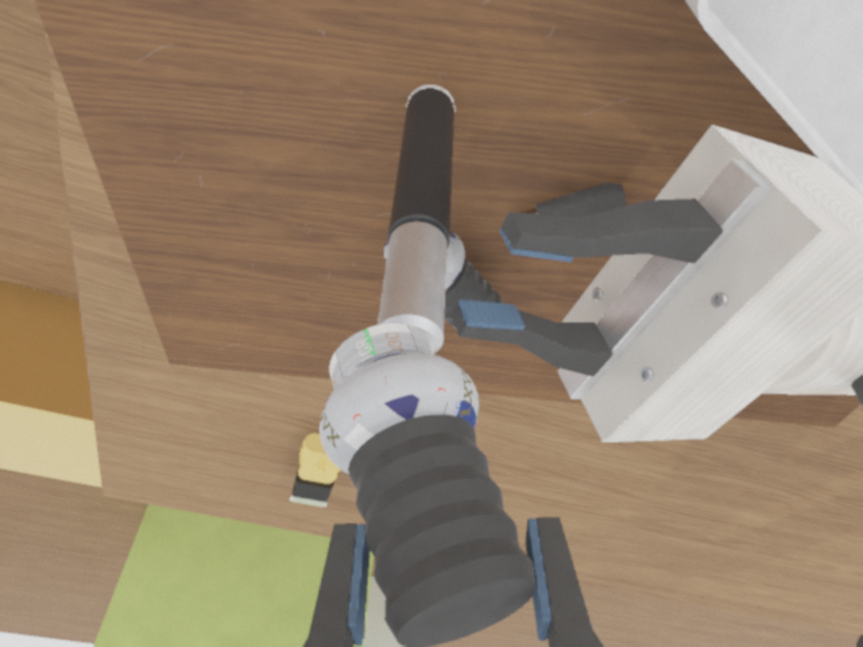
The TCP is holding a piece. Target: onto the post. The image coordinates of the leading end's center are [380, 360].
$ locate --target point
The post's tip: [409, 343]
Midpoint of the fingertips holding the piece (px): [446, 532]
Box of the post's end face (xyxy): [382, 325, 435, 360]
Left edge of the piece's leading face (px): [329, 368]
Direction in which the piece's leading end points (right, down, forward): [-0.31, -0.70, 0.65]
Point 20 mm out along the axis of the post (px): [403, 405]
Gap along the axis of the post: 9.3 mm
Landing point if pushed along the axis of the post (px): [384, 332]
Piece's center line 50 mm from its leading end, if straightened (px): [355, 557]
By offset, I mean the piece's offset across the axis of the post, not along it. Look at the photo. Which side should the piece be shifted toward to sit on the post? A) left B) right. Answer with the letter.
B
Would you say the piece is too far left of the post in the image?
Yes
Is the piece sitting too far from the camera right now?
No
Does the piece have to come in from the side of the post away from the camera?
No
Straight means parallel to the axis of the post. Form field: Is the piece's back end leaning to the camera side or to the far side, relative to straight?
The back end leans 4° to the camera side.
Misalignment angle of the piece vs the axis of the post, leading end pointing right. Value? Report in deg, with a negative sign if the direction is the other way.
-20
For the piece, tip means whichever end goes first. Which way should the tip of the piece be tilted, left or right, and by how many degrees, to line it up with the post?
Right, 20 degrees
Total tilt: 20 degrees
